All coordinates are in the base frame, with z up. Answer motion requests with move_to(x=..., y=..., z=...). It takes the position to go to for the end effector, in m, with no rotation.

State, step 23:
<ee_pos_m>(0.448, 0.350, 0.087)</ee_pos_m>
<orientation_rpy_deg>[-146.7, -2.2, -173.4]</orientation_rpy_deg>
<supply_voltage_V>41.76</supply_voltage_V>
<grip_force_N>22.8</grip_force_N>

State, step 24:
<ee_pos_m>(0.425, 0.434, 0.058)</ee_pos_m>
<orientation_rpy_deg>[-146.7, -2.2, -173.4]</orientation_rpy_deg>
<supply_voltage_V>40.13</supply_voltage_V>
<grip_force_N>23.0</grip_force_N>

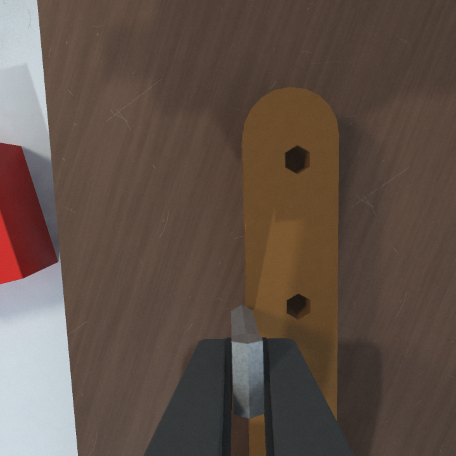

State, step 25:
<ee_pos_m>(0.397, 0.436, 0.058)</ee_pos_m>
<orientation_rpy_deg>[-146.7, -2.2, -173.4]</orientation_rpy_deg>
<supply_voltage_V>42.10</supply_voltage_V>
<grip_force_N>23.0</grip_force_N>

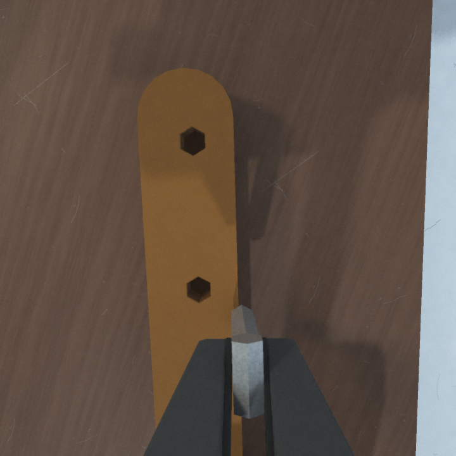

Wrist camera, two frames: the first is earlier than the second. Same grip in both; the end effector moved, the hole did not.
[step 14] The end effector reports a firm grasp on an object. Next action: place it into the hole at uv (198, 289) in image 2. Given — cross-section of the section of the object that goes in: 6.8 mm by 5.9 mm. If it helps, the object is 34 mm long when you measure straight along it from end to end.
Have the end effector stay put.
move_to(x=0.397, y=0.436, z=0.058)
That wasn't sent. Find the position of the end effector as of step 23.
(0.448, 0.350, 0.087)
